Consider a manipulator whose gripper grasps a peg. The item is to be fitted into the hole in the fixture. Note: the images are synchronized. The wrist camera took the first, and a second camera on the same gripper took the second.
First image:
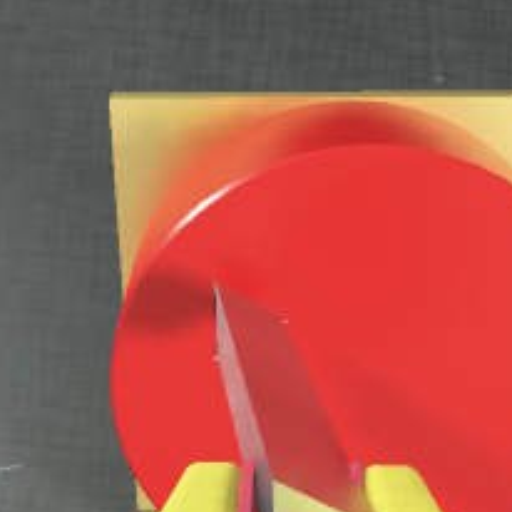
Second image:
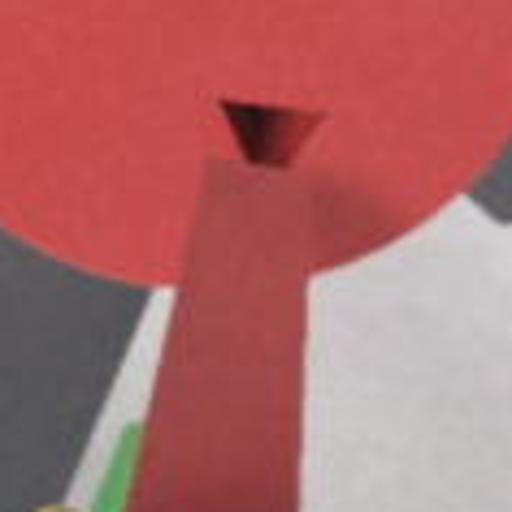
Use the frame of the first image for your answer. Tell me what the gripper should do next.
Tilt the peg's rear end 5° to the left and 7° further from the camera, pivoting on its tip. Shift the peg 4 mm further from the camera. Then push it straight in.
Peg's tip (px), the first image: (237, 317)
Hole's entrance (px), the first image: (238, 321)
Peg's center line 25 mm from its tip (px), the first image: (252, 362)
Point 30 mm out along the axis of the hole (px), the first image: (238, 398)
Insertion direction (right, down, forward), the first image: [-0.02, -0.49, 0.87]
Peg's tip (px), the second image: (256, 193)
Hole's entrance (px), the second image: (270, 137)
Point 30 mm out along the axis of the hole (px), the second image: (299, 257)
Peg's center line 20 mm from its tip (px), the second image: (243, 289)
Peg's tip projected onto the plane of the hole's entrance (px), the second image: (250, 164)
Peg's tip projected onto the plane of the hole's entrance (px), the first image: (237, 299)
